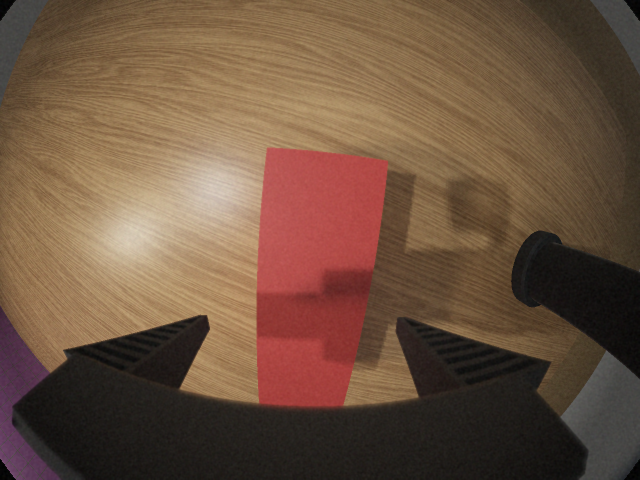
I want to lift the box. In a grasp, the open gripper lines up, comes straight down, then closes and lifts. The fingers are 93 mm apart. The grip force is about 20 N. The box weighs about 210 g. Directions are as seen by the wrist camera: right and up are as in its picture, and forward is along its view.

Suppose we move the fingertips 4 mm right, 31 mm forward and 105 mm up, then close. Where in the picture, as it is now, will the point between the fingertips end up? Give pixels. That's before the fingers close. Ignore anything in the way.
(310, 136)

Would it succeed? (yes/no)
no

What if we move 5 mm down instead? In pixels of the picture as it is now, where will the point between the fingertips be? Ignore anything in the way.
(299, 338)

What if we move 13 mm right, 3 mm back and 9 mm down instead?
(327, 347)

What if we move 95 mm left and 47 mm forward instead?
(179, 295)

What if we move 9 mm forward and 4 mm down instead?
(301, 328)
